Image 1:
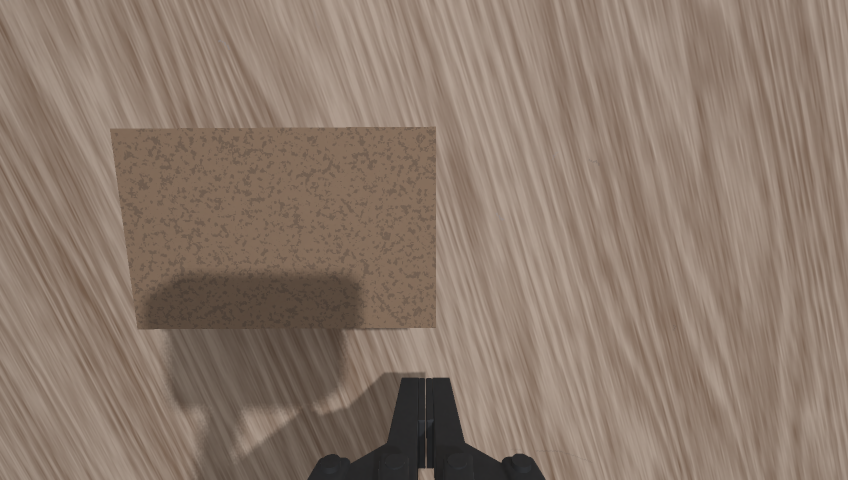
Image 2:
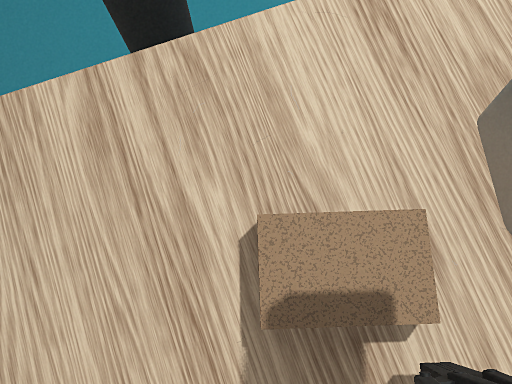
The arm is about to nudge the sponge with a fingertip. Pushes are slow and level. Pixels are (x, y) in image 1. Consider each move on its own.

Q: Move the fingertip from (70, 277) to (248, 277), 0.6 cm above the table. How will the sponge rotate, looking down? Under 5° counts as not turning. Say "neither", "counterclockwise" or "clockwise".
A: counterclockwise

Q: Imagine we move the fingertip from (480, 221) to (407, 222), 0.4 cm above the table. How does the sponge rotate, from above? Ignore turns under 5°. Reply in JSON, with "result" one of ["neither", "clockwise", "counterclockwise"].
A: {"result": "neither"}

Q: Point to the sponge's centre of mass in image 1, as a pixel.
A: (294, 226)

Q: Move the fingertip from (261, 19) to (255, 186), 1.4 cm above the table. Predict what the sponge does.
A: It slides, and turns counterclockwise by about 5° (seen from above).

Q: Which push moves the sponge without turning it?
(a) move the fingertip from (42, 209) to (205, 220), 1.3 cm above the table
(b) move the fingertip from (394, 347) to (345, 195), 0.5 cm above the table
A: (a)

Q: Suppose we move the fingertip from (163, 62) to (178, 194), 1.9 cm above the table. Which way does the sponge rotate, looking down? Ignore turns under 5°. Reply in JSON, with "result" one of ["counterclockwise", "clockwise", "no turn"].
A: {"result": "counterclockwise"}

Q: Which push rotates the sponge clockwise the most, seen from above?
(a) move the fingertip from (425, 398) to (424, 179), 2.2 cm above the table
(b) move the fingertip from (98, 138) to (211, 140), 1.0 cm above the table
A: (b)

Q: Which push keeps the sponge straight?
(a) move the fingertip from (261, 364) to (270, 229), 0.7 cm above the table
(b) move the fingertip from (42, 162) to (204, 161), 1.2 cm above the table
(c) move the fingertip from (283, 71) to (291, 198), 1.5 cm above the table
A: (c)

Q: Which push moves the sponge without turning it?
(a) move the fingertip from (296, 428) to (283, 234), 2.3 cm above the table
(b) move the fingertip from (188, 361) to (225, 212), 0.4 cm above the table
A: (a)
